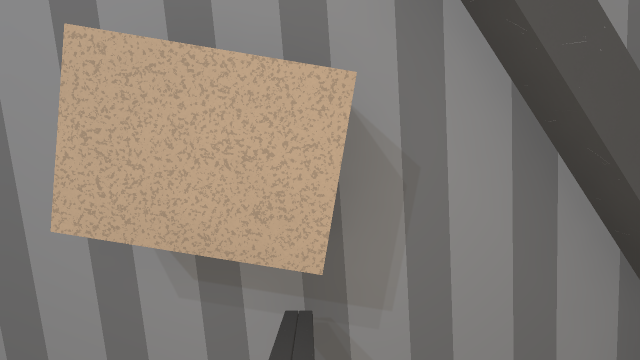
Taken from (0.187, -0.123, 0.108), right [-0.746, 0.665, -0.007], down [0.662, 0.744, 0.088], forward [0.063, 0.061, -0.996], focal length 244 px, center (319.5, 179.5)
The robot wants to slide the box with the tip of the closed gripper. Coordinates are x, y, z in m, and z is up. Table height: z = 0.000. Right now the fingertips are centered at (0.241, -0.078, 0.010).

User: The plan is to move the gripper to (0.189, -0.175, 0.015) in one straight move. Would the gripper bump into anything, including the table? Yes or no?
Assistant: Yes

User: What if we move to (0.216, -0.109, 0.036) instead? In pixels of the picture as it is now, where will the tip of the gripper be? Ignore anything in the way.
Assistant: (283, 257)

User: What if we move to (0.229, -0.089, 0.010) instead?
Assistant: (302, 286)

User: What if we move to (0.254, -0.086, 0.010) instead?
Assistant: (263, 326)
